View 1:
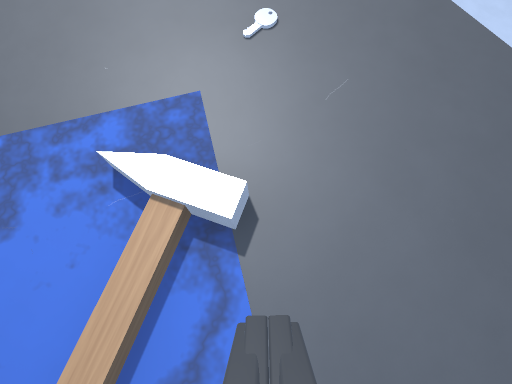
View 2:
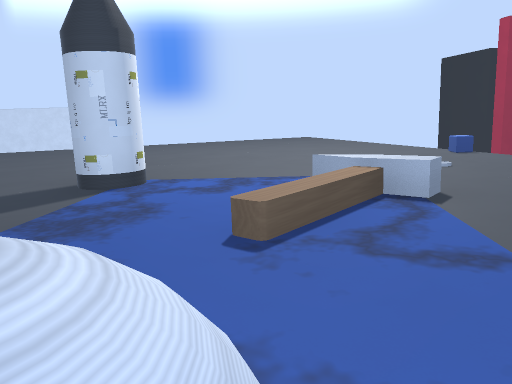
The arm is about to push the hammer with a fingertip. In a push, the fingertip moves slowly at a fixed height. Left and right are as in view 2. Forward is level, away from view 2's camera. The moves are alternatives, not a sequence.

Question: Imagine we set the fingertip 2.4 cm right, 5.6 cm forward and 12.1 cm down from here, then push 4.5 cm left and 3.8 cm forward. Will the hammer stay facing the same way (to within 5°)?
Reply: Yes.

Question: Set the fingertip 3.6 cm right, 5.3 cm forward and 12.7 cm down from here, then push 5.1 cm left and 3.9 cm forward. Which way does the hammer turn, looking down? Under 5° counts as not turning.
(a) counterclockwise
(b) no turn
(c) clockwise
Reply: b

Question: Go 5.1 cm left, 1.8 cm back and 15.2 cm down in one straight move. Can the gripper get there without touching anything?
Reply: No.

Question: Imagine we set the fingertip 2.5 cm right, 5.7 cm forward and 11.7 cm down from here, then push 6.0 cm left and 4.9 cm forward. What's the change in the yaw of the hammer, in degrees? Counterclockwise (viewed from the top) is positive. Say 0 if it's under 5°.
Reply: 0

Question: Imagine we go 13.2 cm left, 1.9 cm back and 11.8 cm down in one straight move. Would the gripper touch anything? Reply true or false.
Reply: true
